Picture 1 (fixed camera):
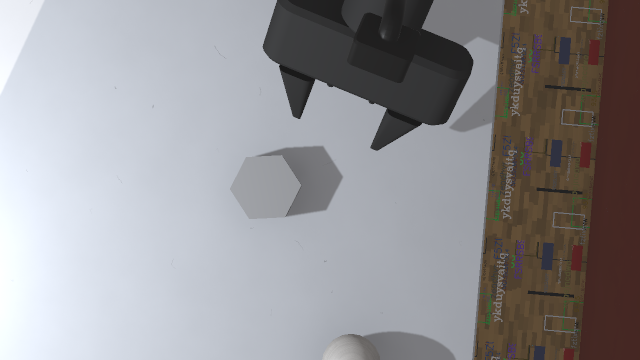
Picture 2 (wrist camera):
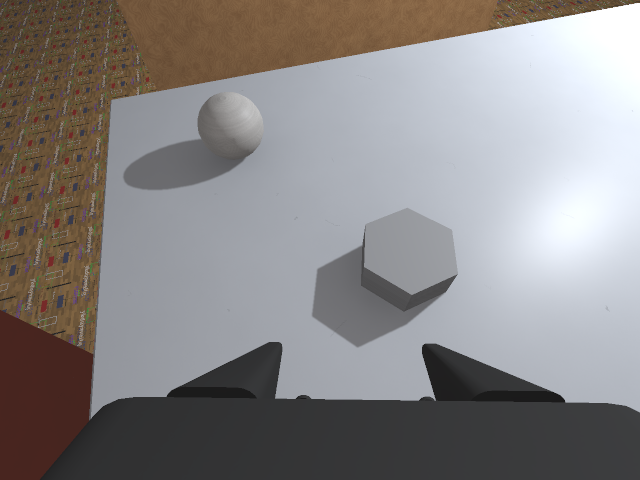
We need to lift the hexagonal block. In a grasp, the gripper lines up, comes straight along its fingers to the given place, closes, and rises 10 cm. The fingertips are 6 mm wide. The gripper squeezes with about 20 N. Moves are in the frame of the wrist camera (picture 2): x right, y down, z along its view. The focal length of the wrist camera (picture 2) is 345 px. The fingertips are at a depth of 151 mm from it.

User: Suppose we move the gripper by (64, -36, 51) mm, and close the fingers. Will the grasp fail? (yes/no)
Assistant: yes

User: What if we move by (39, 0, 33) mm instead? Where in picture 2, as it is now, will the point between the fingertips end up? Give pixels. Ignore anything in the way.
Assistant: (418, 328)

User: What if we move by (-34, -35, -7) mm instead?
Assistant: (271, 270)
